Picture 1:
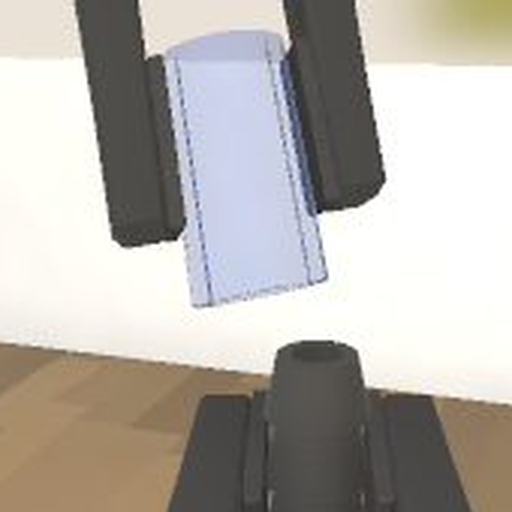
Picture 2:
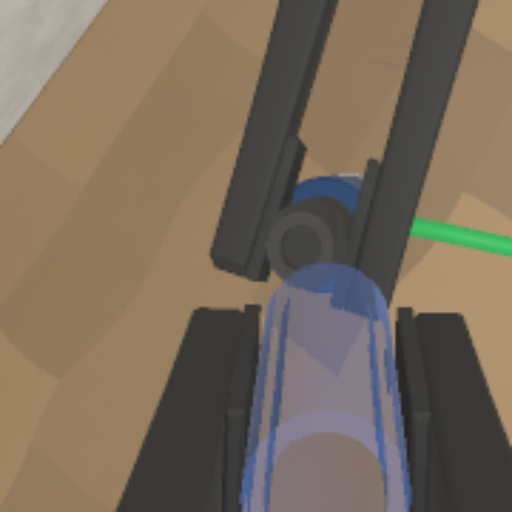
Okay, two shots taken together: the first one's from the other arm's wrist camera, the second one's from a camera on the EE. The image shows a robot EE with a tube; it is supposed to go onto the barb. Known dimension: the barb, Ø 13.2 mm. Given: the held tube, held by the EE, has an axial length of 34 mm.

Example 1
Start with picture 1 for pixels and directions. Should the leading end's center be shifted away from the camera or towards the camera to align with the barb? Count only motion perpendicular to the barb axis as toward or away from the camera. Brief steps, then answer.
Leading end at (261, 294), barb at (317, 353)
Gap along the axis ≈ 4.8 mm
Pushed straight on, it lands at (261, 332)
Its miss has a component of 21.9 px away from the camera
Scale that way ≈ 2.67 px/mm
Offset = 21.9 / 2.67 = 8.2 mm
Final answer: Towards
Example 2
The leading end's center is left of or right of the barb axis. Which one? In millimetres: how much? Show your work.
Leading end at (261, 294), barb at (317, 353)
Gap along the axis ≈ 4.8 mm
Pushed straight on, it lands at (261, 332)
Its miss has a component of 56.2 px left
Scale that way ≈ 7.84 px/mm
Offset = 56.2 / 7.84 = 7.2 mm
Final answer: 7.2 mm left
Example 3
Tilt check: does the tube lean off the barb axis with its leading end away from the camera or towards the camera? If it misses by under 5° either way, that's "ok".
Towards
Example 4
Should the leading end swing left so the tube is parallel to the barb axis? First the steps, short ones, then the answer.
Leading end at (261, 294)
30 mm back along its center line: (225, 76)
If it were straight, that would be at (263, 65)
The difference has a component of 40.7 px left
At about 7.17 px/mm, that's 40.7 / 7.17 = 5.7 mm
Its rear end leans asin(5.7 / 30) = 11° that way, so its leading end points right
Final answer: Yes
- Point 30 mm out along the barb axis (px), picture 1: (317, 107)
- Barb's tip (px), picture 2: (300, 247)
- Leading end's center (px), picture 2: (327, 324)
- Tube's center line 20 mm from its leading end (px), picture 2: (326, 413)
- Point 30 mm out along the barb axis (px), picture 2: (266, 268)
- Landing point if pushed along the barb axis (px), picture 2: (330, 319)
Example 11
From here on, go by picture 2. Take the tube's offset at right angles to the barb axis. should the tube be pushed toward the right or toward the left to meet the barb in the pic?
toward the left
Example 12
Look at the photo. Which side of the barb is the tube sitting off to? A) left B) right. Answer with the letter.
B
